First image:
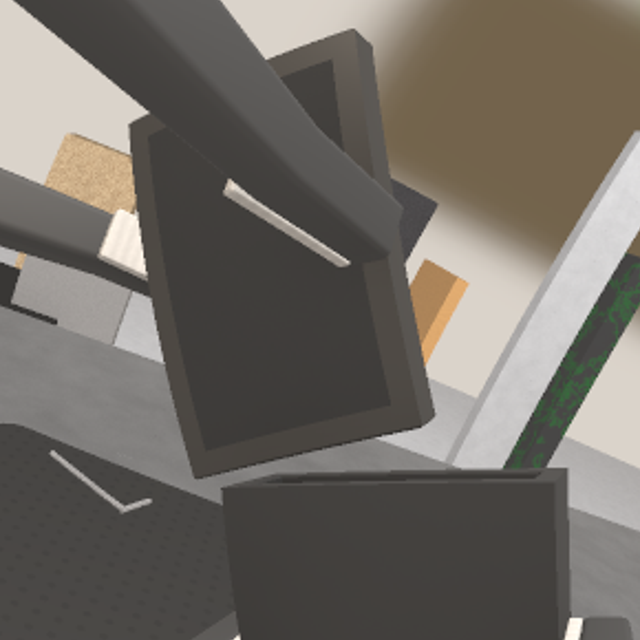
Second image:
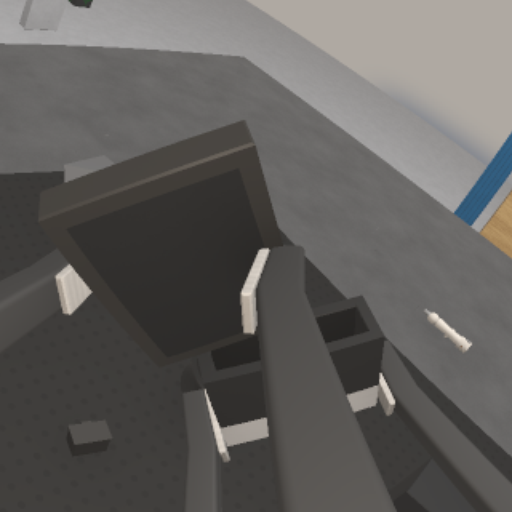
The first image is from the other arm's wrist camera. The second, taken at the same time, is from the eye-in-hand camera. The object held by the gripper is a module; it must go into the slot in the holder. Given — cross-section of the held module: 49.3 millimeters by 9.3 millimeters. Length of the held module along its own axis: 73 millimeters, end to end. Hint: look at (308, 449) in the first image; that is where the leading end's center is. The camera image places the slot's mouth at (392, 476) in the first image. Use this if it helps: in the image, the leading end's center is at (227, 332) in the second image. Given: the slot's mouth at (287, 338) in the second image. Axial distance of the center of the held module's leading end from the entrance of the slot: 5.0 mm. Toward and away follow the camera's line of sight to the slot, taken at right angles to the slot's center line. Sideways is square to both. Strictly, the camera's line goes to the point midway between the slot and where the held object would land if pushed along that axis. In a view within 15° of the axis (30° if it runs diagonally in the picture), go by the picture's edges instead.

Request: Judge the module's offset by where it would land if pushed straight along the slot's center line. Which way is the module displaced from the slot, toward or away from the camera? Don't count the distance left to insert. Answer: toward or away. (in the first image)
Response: away

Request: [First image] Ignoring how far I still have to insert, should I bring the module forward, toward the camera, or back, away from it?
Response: I should bring it forward.

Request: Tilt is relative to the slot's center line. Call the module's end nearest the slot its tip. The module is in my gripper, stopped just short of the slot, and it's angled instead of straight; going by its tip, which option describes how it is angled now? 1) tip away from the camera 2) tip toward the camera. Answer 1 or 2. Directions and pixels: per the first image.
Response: 1

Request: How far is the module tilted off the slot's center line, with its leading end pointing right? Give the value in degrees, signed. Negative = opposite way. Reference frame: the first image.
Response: +12

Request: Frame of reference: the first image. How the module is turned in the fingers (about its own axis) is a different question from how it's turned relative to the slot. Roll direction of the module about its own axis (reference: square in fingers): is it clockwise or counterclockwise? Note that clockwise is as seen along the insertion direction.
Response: counterclockwise

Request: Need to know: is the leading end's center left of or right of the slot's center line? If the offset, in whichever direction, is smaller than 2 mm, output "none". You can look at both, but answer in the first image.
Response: left
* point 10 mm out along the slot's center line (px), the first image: (390, 418)
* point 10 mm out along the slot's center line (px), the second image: (285, 318)
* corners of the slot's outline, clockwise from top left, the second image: (207, 342), (355, 306), (368, 330), (213, 370)
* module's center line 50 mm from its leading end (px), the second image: (173, 236)
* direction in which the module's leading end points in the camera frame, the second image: [0.09, 0.70, 0.70]
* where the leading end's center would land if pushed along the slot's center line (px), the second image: (230, 341)
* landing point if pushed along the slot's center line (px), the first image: (310, 476)

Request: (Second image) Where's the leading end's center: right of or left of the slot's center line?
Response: left

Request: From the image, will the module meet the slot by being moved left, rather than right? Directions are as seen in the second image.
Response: No

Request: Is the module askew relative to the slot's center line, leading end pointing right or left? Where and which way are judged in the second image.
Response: right
